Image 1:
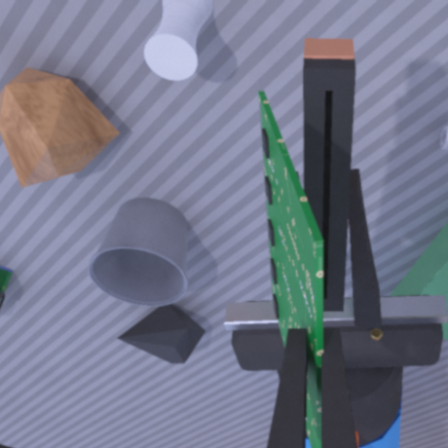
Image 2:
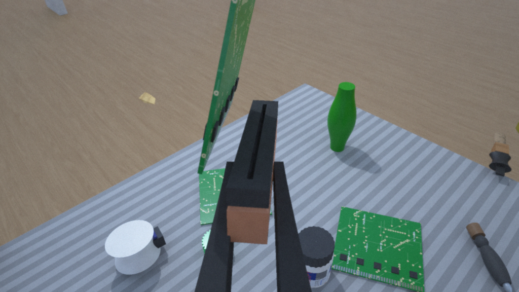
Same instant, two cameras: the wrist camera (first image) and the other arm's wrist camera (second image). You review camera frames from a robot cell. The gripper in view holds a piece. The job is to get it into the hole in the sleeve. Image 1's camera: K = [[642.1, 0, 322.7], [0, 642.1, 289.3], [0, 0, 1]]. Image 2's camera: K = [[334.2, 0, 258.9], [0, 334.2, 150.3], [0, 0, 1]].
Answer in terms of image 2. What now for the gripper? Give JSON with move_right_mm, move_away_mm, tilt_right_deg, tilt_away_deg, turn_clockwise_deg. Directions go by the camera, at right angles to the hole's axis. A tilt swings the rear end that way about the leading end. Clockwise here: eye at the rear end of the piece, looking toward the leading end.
{"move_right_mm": 17.1, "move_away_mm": -2.4, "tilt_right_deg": -13, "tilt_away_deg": 1, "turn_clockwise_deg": 1}
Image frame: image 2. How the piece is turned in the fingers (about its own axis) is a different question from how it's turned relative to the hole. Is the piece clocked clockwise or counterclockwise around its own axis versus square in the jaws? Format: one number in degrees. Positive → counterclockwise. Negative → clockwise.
0
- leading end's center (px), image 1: (268, 207)
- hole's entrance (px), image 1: (326, 207)
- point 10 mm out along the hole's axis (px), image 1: (326, 226)
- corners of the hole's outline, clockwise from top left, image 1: (325, 94), (332, 94), (327, 296), (321, 296)
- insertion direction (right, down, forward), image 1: [0.00, -0.65, 0.76]
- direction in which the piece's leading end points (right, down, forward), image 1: [-0.23, -0.63, 0.74]
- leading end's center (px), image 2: (218, 130)
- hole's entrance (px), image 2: (259, 133)
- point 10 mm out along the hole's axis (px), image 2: (259, 110)
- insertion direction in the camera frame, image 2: [-0.02, 0.89, 0.46]
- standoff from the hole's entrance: 0.4 mm
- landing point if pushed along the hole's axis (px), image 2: (218, 130)
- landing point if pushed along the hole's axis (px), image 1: (268, 206)
